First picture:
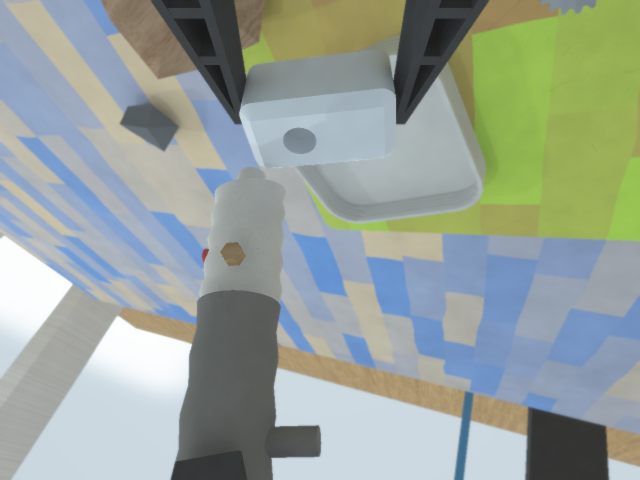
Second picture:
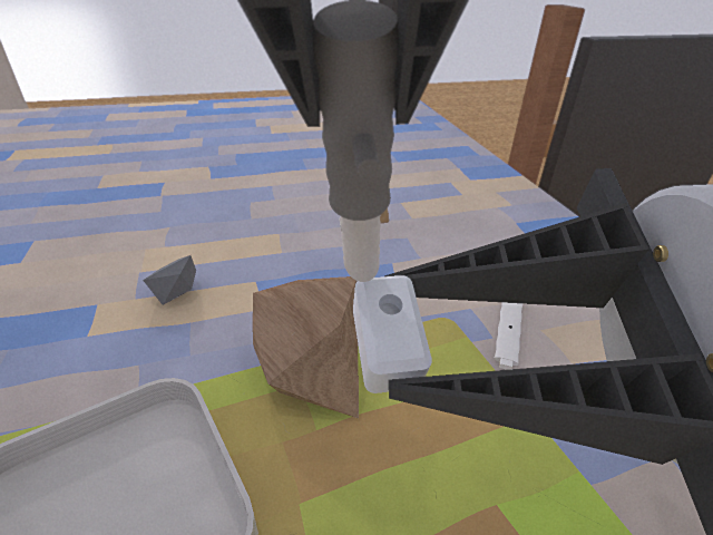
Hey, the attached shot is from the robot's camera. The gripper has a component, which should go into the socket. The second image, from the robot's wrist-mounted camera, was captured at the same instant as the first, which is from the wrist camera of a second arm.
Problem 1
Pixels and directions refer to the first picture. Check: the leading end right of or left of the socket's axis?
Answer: Left
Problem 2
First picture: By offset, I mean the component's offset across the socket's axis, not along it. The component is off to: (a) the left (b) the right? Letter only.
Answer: a
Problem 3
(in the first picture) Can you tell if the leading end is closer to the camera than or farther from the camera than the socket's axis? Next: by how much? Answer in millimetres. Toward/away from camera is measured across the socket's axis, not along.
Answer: Farther, 10 mm
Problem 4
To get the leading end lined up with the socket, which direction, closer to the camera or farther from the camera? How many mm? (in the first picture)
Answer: Closer, 10 mm
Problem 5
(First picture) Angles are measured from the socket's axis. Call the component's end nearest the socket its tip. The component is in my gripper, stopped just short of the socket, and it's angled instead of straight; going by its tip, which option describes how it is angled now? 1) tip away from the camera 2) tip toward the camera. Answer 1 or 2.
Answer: 2
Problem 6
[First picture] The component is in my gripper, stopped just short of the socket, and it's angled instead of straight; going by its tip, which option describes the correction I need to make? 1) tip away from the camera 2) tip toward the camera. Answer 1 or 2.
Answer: 1
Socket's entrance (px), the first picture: x=299, y=141
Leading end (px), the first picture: x=252, y=175
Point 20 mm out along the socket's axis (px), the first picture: x=294, y=217
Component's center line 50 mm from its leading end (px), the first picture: x=228, y=423
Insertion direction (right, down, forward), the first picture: [0.02, -0.82, 0.58]
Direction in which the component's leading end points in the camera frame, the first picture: [-0.01, -0.86, 0.51]
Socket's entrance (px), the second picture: x=390, y=304
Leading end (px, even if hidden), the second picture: x=361, y=269
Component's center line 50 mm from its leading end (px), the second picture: x=358, y=131
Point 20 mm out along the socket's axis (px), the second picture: x=400, y=262
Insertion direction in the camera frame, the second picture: [-0.06, 0.60, 0.80]
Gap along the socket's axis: 2 mm
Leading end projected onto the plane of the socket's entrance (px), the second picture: x=361, y=272
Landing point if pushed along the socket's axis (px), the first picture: x=253, y=170
